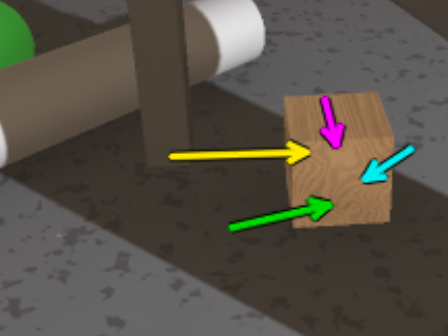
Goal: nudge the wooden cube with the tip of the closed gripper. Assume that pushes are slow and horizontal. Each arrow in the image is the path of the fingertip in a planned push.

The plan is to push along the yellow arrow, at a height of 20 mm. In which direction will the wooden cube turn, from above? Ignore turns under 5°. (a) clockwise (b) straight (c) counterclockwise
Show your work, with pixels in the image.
The push goes from (171, 156) to (306, 152).
In the image, it goes mostly right.
The center of mass is at (336, 158). Projected to the push's height, it's at (336, 151).
The push's line passes through the center of mass.
Pushing right, through the center of mass, slides it with almost no turn.
Answer: b
